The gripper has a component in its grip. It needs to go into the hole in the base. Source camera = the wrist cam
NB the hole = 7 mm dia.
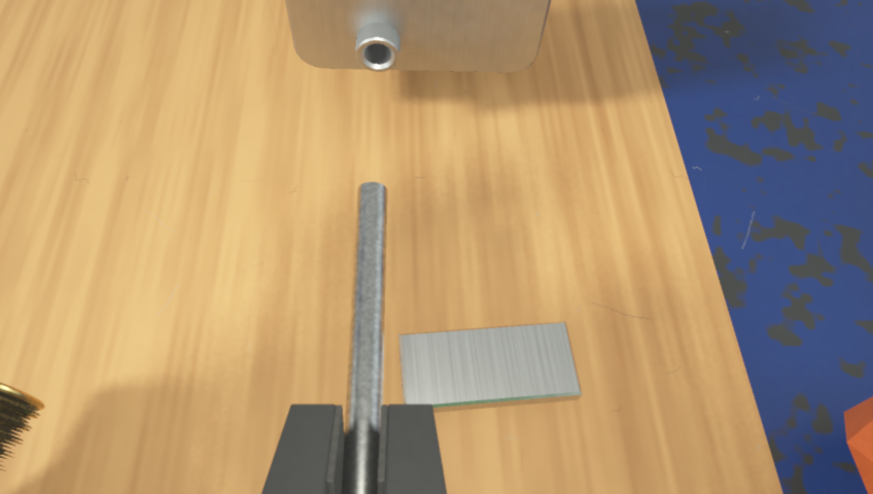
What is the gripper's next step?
It's lined up and straight, so push it straight in.

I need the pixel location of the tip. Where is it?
(372, 190)

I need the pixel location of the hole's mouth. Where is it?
(377, 56)

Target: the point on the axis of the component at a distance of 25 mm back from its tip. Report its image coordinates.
(368, 291)

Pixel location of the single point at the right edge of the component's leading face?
(387, 191)

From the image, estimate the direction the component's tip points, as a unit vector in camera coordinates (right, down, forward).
[-0.02, -0.86, 0.51]

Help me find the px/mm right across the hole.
3.9

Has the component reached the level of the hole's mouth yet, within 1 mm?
No

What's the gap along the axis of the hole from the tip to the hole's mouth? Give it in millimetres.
42 mm

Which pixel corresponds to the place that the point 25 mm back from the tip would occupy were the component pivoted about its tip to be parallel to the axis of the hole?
(368, 292)

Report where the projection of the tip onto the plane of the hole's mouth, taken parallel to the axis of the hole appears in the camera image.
(378, 56)
